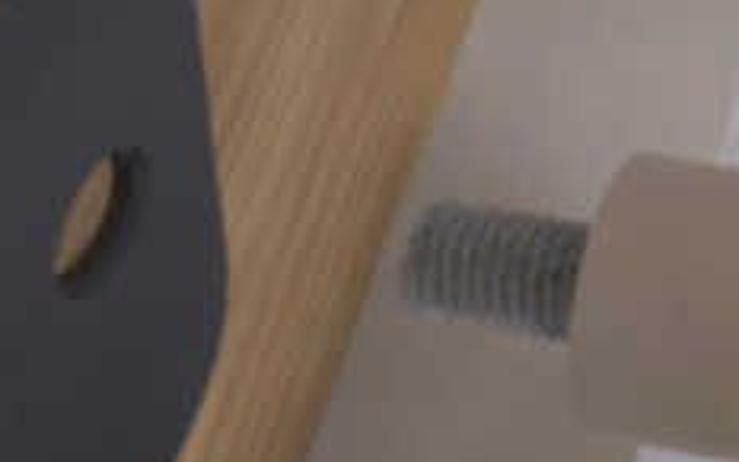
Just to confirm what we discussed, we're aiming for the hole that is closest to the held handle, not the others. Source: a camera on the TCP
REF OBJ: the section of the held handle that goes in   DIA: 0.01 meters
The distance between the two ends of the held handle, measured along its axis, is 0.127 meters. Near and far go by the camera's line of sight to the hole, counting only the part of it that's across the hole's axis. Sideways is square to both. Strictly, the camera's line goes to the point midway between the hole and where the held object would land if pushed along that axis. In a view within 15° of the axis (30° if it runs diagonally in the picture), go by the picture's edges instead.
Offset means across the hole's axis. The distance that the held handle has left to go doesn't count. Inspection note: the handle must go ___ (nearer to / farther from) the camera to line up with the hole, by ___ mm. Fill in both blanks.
Nearer to, 2.4 mm
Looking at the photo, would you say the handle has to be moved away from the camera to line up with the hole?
No
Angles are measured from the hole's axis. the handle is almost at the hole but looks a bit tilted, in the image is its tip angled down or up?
its tip is angled down.
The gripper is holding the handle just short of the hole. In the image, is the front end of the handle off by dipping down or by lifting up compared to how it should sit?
down
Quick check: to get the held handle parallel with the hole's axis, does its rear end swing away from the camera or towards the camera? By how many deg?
away, 8 degrees
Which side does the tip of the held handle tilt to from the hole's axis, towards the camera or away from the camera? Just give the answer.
away
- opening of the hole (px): (104, 221)
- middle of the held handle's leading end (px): (425, 254)
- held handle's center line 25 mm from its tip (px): (685, 300)
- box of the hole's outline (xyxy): [62, 157, 143, 287]
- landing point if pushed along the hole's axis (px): (138, 173)
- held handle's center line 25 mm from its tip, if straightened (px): (688, 329)
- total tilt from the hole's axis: 9 degrees
